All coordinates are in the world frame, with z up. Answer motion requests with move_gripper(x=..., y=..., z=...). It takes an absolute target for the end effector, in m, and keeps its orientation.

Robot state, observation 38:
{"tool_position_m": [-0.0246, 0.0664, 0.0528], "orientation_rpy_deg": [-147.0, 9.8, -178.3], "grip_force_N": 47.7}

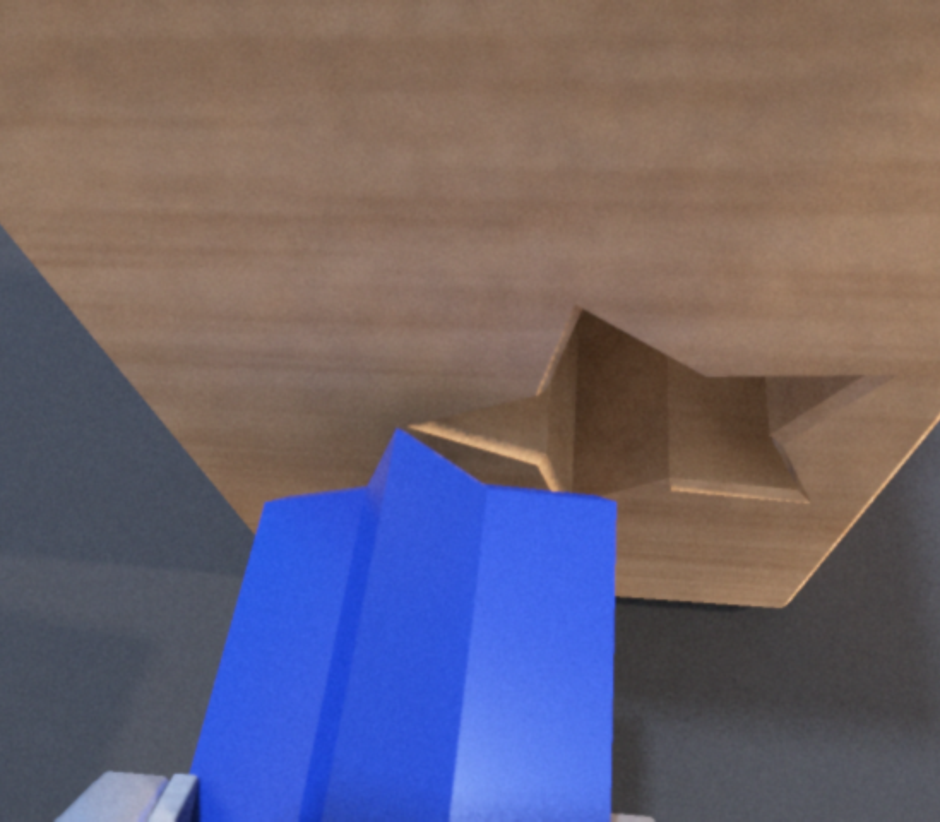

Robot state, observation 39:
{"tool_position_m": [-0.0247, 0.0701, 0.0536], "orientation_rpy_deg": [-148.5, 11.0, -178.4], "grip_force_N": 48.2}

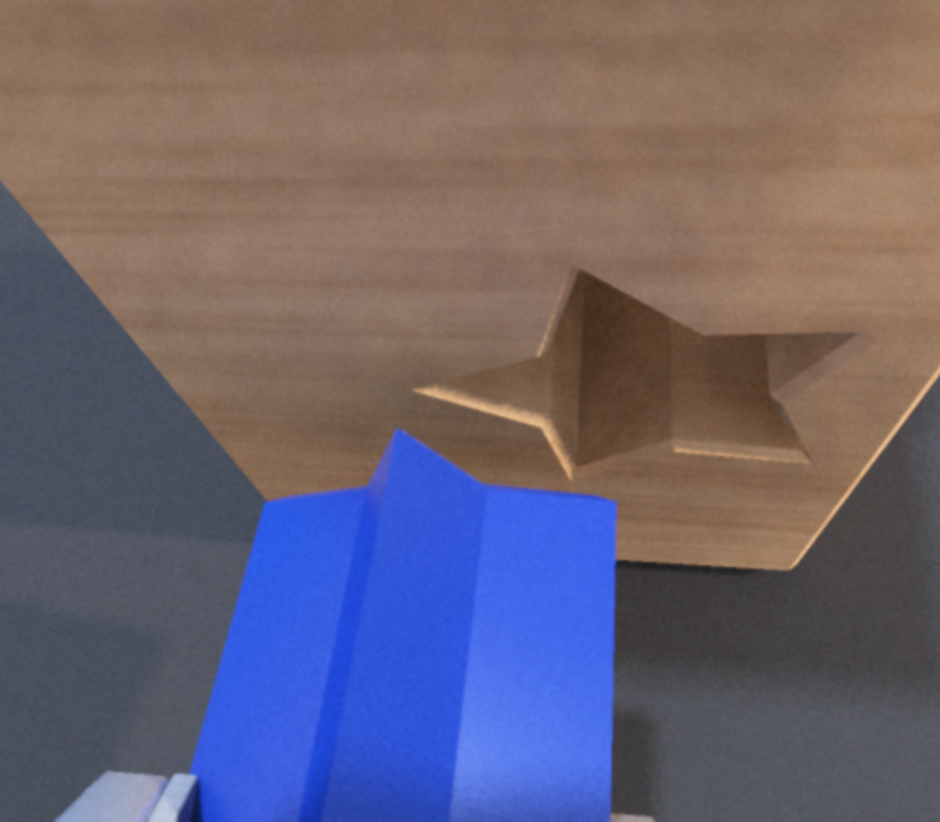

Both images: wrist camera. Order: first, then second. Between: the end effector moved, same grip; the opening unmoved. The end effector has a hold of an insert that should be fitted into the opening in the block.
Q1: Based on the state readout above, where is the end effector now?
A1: [-0.0247, 0.0701, 0.0536]
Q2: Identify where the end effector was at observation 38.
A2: [-0.0246, 0.0664, 0.0528]
